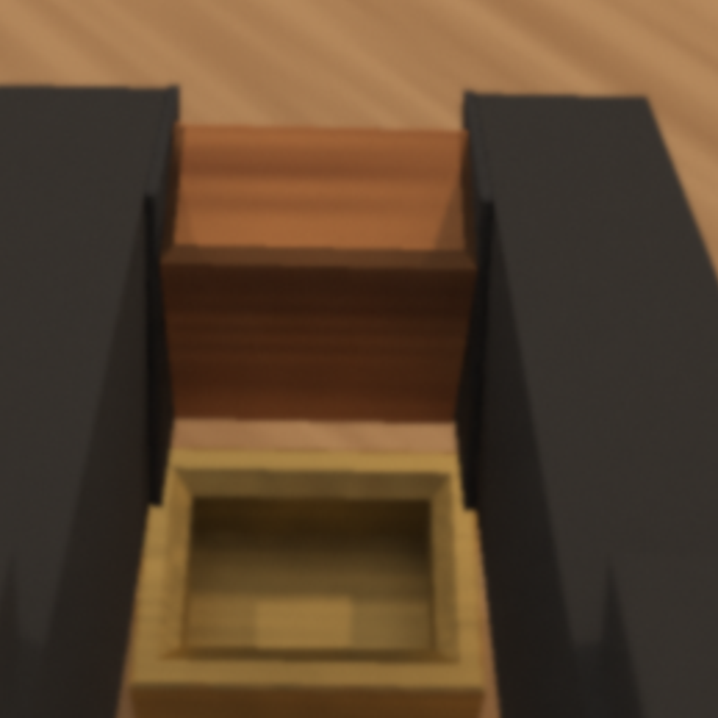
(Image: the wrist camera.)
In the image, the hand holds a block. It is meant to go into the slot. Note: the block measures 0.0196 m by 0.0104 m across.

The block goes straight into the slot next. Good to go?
No. Shift the block 1.0 mm towards the camera. Then guide it straight in.
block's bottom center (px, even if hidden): (315, 359)
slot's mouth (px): (310, 561)
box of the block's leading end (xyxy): [188, 303, 439, 418]
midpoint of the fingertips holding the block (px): (318, 232)
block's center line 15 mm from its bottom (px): (318, 249)
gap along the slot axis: 34.6 mm
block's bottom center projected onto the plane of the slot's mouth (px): (310, 550)
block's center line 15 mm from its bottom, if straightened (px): (317, 249)
